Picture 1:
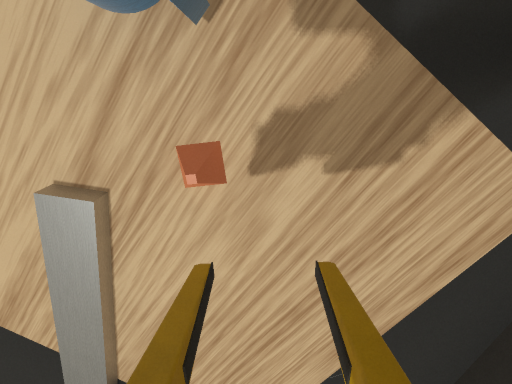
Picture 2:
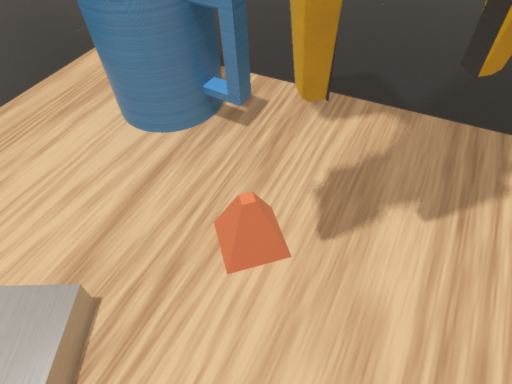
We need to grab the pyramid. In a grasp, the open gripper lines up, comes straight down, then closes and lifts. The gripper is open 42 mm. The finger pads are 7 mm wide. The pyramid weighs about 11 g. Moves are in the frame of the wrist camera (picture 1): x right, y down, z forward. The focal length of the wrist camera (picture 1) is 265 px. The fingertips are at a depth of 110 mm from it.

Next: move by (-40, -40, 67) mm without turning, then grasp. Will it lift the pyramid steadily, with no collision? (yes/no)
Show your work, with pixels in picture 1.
Open fingertips: (169, 180) and (232, 179)
Their height above the table: 16 mm
Way in: clear.
The fingers overlap it by 16 mm from their tips.
Width at the pads: 18 mm
Once gripped, the pads press on it about 25° from head-on.
Weight: about 11 g
Center of mass: (199, 169), 6 mm horizontally from the middle of where it's gripped
The pads can hold that.
Answer: yes

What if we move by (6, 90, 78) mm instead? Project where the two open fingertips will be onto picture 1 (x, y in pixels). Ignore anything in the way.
(240, 364) and (299, 363)

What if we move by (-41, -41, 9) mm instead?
(126, 172) and (218, 170)

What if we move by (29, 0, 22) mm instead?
(279, 256) and (364, 255)

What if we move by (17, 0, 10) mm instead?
(255, 262) and (348, 261)

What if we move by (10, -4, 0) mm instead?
(237, 258) and (339, 257)

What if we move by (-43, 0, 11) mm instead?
(124, 262) and (215, 260)

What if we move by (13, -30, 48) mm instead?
(247, 196) and (318, 194)

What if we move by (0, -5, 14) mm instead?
(218, 249) and (308, 248)
